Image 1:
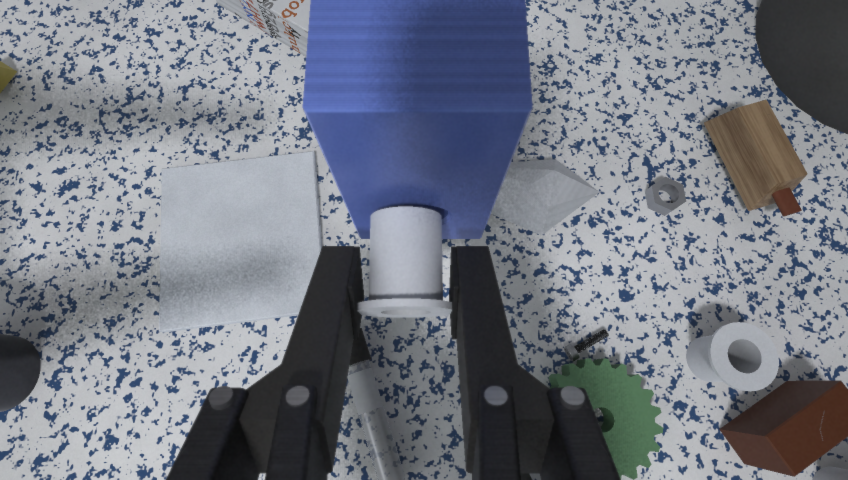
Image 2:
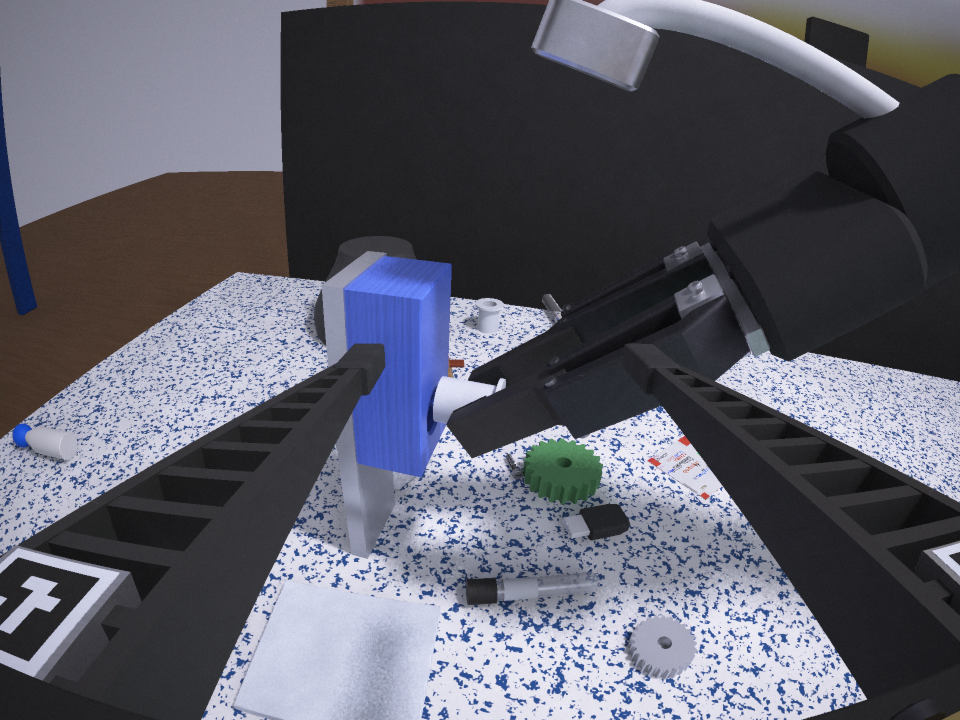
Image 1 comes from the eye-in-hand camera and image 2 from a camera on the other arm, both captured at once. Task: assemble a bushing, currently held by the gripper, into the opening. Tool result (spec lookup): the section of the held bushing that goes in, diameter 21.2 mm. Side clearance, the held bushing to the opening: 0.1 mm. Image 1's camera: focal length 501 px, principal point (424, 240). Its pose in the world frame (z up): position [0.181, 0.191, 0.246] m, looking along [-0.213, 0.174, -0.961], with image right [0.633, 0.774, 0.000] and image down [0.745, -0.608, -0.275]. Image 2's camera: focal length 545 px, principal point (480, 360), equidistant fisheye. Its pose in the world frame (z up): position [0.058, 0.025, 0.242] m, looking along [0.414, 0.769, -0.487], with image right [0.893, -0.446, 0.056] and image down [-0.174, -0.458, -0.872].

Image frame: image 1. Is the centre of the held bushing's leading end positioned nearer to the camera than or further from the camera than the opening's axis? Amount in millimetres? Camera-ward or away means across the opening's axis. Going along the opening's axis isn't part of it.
Nearer, 8.5 mm
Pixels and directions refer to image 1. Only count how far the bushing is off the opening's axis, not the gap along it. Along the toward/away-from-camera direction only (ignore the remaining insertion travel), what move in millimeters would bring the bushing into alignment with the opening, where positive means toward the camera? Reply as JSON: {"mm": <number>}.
{"mm": -8.5}
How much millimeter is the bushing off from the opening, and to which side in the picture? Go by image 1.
2.5 mm to the left
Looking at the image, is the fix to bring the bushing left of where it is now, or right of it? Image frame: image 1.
The fix is to bring it right.
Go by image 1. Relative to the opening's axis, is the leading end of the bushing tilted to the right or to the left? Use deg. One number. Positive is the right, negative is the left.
-0.4
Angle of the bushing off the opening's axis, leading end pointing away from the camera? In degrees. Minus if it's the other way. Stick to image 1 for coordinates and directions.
-1.3
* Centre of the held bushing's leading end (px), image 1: (406, 217)
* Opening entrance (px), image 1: (414, 217)
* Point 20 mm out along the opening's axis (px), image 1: (413, 279)
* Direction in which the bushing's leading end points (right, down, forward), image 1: [-0.01, -0.97, 0.25]
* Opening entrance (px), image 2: (434, 410)
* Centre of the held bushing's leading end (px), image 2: (439, 398)
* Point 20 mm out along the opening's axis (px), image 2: (475, 417)
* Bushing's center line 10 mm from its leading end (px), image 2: (460, 402)
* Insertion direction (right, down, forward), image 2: [-0.97, -0.15, 0.17]
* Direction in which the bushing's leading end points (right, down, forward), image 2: [-0.97, -0.17, 0.15]
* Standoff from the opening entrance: 3.0 mm
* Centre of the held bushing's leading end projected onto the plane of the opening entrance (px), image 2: (433, 397)
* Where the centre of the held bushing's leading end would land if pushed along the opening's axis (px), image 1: (406, 208)
